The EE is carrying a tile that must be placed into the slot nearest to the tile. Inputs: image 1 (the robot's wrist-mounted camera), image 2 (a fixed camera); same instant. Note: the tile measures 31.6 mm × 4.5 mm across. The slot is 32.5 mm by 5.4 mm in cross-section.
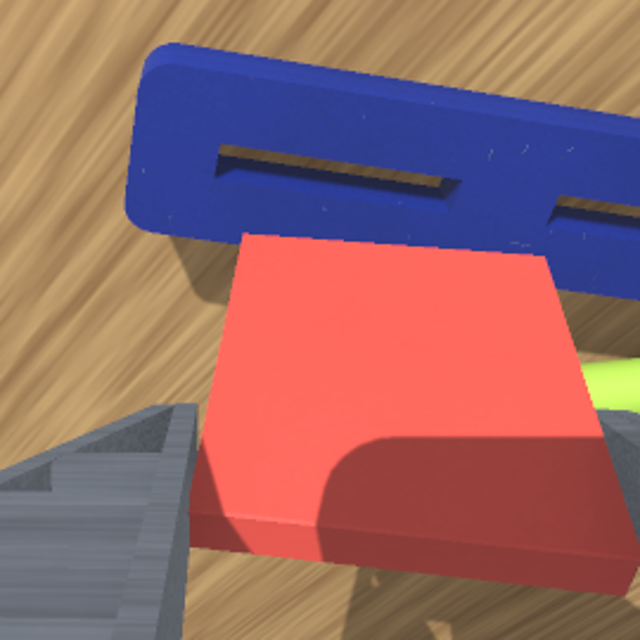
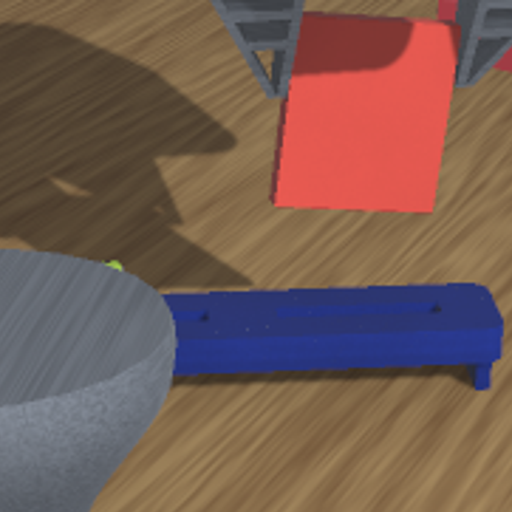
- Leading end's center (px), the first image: (388, 260)
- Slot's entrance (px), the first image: (338, 179)
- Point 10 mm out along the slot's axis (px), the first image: (347, 220)
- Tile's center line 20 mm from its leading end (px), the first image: (396, 395)
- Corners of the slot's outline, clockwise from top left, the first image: (220, 143), (462, 180), (450, 213), (213, 179)
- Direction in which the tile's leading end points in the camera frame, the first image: [0.12, -0.54, 0.83]
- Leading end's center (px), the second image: (351, 207)
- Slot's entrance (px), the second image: (358, 309)
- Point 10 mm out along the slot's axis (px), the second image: (359, 261)
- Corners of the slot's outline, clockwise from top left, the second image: (275, 307), (437, 301), (441, 311), (278, 317)
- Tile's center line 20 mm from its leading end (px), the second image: (365, 102)
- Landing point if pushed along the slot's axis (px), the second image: (349, 316)
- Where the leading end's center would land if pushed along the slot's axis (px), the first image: (360, 161)
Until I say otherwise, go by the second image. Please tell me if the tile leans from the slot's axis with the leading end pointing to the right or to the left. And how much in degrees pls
Left, 7°
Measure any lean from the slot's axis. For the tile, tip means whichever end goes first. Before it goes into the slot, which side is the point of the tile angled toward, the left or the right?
It's angled toward the left.
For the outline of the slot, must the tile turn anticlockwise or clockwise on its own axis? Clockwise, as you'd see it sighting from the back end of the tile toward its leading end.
Clockwise
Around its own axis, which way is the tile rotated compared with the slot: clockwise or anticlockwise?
Anticlockwise
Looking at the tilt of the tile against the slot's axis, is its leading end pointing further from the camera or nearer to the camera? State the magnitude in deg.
Nearer, 3°
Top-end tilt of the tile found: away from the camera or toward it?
The top end is tilted 3° away from the camera.
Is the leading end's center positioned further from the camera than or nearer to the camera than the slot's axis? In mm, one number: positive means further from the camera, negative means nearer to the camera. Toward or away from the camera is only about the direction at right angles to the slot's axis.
-3.5
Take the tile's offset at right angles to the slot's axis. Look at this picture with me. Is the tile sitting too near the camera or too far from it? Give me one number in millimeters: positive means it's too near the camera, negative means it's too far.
+3.5 mm
